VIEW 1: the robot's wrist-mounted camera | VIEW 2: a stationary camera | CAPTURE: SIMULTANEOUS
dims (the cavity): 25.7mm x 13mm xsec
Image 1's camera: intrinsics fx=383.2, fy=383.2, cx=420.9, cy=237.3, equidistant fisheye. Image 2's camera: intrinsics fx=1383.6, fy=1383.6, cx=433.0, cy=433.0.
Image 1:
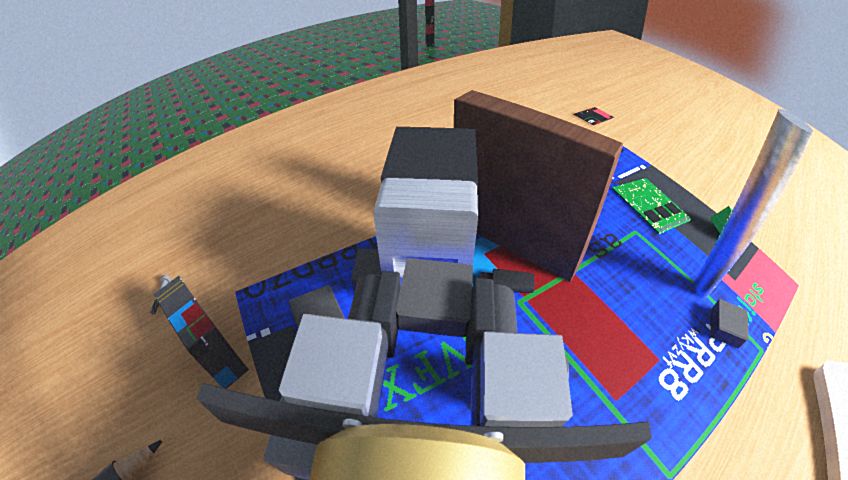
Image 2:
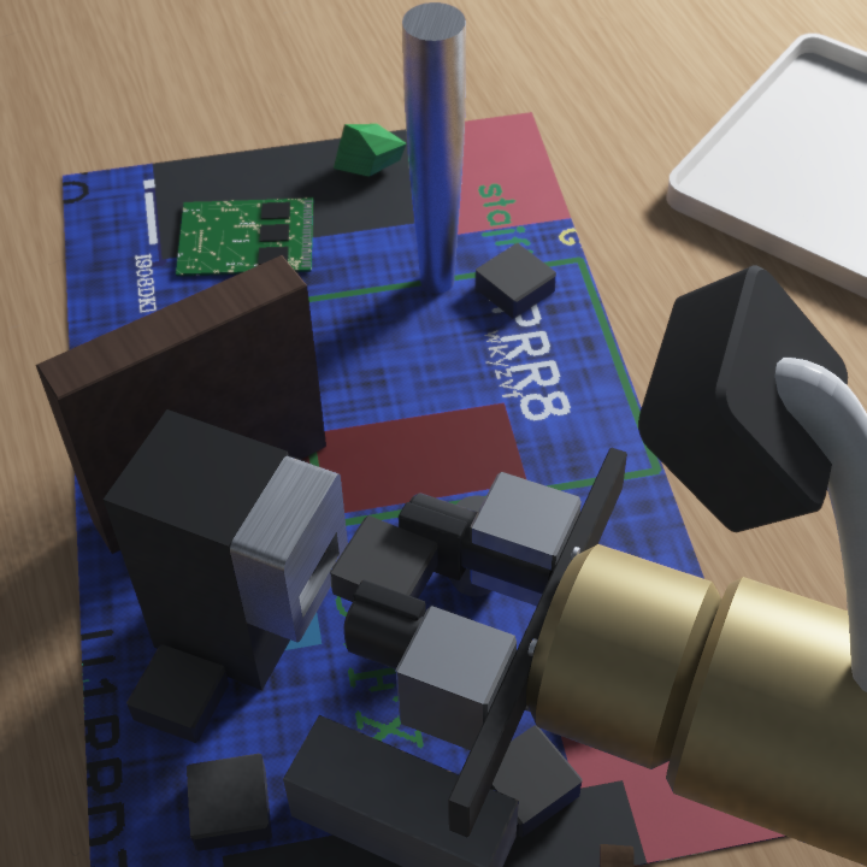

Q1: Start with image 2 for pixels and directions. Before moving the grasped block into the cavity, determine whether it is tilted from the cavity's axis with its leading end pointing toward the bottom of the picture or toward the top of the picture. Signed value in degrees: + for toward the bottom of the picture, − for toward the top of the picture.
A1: -2
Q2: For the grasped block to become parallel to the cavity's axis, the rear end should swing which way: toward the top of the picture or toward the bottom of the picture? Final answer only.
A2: up
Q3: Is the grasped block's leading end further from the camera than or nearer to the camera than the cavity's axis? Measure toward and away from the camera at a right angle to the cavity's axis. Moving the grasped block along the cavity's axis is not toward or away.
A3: nearer
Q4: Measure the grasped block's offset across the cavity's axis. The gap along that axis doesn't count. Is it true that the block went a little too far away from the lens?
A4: No
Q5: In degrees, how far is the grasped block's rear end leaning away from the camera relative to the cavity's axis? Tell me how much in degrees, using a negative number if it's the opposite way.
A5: -1
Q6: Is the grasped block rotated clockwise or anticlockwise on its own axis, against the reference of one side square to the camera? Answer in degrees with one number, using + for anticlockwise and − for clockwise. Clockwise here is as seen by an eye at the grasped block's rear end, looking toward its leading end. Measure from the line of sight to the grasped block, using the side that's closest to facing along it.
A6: -31
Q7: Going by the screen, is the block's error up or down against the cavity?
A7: The error is up on the screen.
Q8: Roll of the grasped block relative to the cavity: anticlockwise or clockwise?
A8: clockwise
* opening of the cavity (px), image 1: (425, 268)
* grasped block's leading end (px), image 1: (439, 269)
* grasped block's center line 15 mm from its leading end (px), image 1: (435, 302)
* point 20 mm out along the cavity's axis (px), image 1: (420, 309)
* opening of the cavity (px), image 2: (319, 574)
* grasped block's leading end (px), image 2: (348, 553)
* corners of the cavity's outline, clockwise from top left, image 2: (336, 531), (339, 554), (302, 618), (299, 596)
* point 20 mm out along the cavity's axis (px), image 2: (378, 596)
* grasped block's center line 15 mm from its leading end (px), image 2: (391, 571)
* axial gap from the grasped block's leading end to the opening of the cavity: 7.4 mm
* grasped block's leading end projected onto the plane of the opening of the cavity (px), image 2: (326, 545)
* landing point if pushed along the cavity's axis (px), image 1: (440, 255)
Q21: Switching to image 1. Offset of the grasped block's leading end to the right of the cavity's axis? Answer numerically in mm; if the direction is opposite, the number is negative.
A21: 5.4
